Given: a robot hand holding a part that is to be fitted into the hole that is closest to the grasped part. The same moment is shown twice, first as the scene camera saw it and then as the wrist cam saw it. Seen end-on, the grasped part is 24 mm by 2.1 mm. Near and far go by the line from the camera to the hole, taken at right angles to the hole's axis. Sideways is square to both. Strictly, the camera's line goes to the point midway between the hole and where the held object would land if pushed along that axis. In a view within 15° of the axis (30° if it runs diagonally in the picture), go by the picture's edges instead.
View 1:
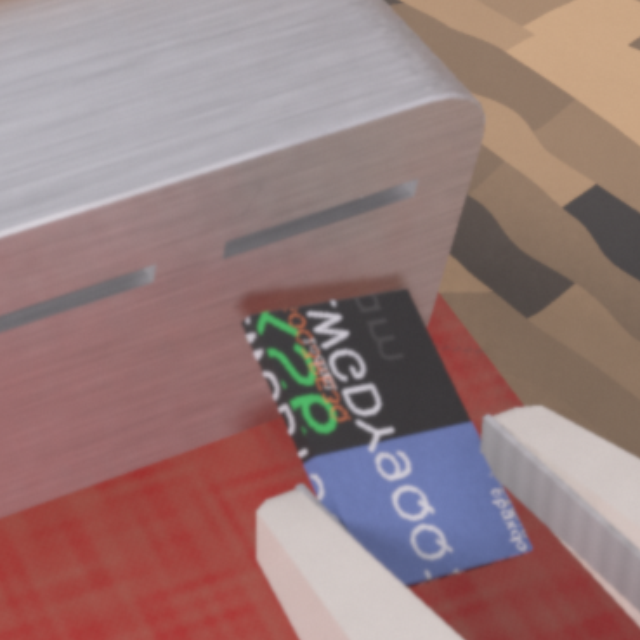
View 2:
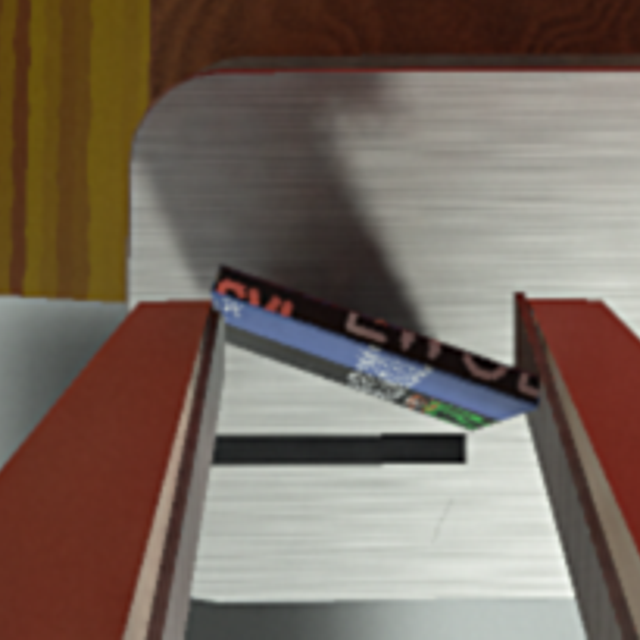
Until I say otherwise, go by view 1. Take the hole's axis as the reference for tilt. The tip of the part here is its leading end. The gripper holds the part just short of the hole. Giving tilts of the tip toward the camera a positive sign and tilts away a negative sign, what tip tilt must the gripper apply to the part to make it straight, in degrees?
-16°
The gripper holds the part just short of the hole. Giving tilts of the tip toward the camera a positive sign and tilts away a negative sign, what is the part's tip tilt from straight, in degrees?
+16°
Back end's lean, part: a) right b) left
b
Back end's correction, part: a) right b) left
a
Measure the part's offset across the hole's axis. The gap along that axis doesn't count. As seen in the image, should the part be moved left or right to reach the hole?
Right
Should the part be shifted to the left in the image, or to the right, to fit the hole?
It should be shifted to the right.
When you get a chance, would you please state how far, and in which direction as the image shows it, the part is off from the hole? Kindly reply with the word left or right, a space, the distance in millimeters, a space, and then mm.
left 5.5 mm
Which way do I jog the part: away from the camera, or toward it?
toward
